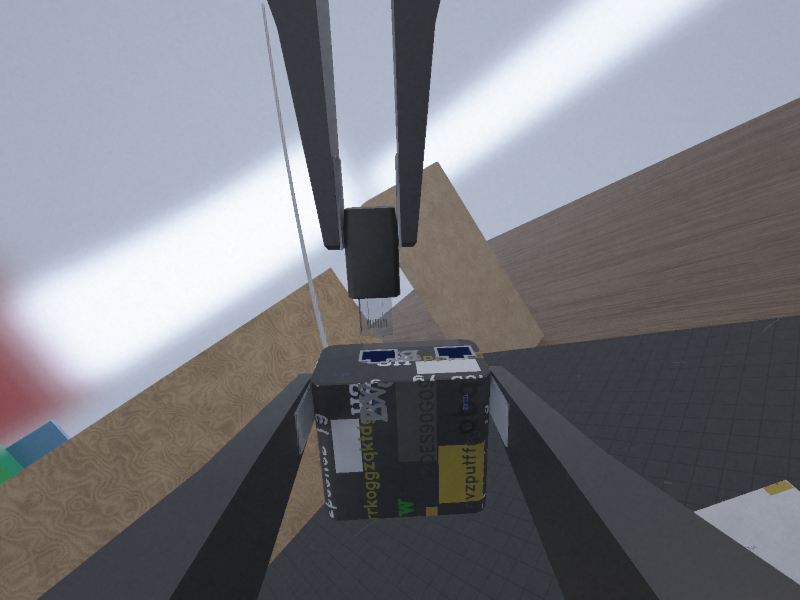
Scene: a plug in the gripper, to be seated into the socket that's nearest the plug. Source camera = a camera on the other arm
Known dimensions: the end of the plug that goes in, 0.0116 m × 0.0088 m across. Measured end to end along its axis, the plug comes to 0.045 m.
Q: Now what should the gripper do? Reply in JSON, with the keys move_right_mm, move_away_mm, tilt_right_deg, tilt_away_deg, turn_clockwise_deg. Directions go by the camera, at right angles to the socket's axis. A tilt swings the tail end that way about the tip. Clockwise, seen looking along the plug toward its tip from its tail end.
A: {"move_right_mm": 0.0, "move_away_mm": 0.0, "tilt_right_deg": 0, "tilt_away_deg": 0, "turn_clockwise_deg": 0}
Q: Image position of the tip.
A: [377, 332]
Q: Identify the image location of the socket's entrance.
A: [378, 355]
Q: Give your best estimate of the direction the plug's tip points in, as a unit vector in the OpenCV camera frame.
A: [0.04, 0.96, 0.29]
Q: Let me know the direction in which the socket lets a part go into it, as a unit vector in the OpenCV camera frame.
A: [0.04, 0.96, 0.29]
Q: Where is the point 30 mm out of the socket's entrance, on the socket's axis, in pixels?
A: [374, 277]
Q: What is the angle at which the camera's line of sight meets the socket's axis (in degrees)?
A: 65°
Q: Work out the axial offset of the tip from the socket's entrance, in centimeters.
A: 0.9 cm
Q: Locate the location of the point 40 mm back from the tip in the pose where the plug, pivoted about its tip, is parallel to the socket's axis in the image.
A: [370, 221]
